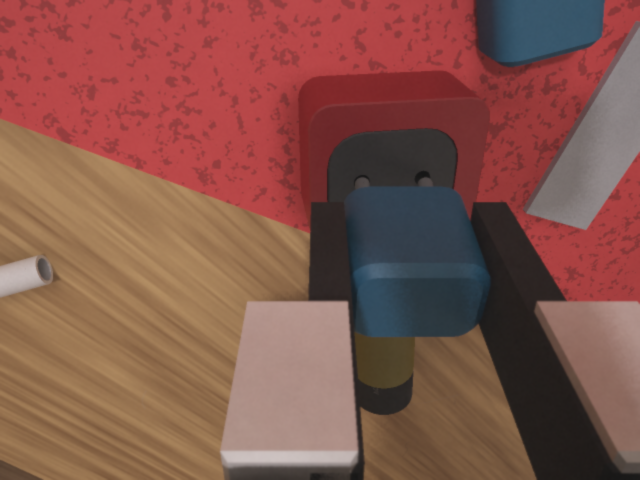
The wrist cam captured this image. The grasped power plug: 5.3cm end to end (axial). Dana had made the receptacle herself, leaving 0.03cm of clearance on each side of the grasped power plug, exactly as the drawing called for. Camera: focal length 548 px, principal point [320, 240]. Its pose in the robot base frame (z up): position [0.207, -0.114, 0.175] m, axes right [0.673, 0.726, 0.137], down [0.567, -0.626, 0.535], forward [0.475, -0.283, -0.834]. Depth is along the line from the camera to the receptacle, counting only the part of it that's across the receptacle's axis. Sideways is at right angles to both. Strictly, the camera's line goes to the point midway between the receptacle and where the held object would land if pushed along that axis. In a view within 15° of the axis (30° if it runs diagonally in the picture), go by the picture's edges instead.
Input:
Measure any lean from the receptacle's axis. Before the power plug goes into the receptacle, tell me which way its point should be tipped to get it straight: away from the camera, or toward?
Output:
Away
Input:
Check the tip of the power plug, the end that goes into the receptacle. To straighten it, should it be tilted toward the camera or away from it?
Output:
Away from it
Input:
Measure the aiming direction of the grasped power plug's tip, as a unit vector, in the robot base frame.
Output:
[0.01, 0.17, -0.98]
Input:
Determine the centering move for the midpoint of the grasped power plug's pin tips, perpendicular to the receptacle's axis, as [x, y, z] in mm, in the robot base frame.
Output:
[0.1, 0.1, 0.0]
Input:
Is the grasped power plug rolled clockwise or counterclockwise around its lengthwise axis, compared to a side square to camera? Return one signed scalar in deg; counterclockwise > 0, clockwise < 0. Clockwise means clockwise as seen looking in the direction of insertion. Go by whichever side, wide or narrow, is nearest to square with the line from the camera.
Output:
-14
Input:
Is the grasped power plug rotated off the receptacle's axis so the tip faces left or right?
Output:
right
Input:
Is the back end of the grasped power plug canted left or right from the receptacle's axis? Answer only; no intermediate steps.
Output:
left
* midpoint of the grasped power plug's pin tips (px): [393, 182]
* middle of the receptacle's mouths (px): [392, 180]
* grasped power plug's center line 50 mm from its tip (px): [415, 300]
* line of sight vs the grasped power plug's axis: 34 deg
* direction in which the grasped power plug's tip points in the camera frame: [0.00, -0.63, 0.78]
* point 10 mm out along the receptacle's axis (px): [400, 195]
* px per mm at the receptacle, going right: 3.3
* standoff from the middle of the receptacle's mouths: 1.7 mm
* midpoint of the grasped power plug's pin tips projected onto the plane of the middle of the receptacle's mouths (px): [391, 180]
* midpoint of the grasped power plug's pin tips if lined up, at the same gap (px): [393, 182]
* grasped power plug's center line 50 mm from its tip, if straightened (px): [448, 281]
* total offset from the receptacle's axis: 0.1 mm
